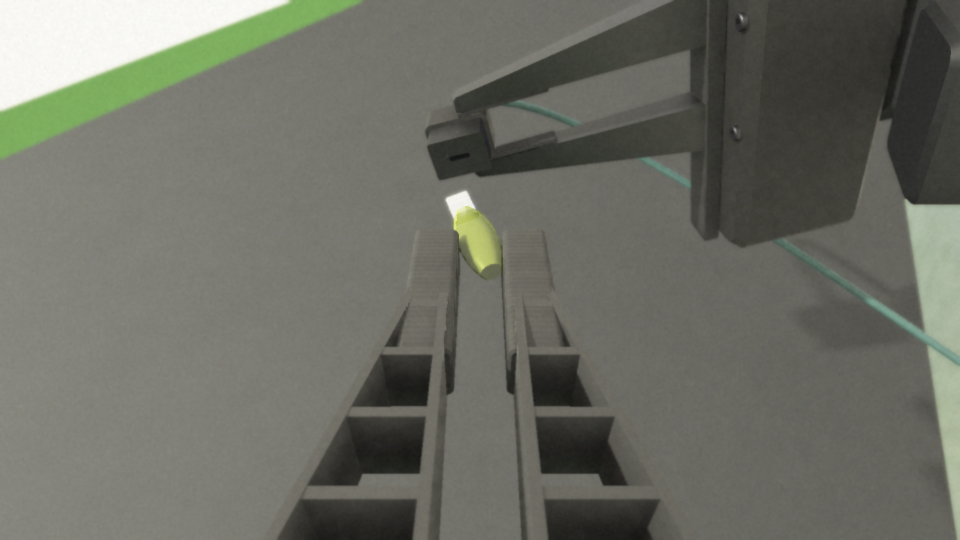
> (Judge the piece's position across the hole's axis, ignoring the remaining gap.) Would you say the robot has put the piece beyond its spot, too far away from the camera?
No

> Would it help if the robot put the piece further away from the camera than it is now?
Yes

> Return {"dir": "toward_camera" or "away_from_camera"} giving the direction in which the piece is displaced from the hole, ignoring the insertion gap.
{"dir": "toward_camera"}

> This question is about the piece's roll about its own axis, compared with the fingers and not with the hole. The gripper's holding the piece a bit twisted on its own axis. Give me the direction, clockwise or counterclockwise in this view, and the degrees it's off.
Counterclockwise, 16°

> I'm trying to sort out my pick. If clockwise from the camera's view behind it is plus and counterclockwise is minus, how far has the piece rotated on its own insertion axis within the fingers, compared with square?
-16°

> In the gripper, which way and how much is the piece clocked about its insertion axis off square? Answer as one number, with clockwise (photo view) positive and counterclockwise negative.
-16°

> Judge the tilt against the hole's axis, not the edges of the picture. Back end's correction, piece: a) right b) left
b

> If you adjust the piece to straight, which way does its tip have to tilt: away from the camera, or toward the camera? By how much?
Toward the camera, 6 degrees
